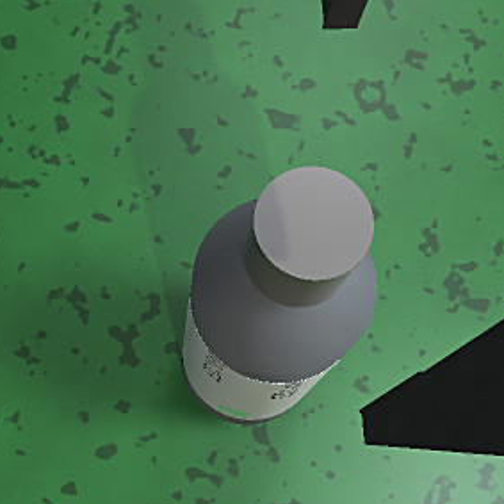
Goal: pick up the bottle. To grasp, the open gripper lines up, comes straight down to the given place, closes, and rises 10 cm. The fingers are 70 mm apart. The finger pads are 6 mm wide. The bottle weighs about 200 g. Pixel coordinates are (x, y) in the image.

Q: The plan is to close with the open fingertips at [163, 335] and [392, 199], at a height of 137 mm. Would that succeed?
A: Yes
